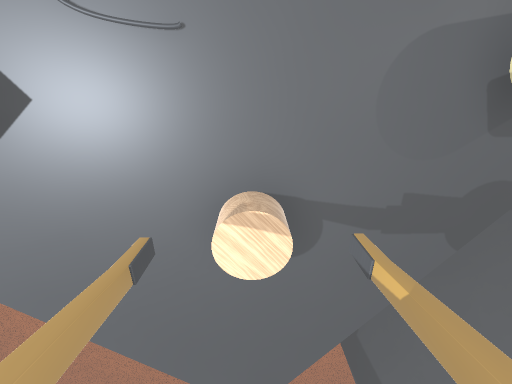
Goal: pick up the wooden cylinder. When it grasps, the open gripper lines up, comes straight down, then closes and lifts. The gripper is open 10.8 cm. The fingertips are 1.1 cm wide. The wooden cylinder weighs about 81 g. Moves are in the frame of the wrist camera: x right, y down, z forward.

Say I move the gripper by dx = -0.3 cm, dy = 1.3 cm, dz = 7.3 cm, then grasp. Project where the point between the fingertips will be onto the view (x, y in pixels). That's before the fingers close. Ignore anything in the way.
(250, 240)

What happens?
It's held firmly, and lifts cleanly.
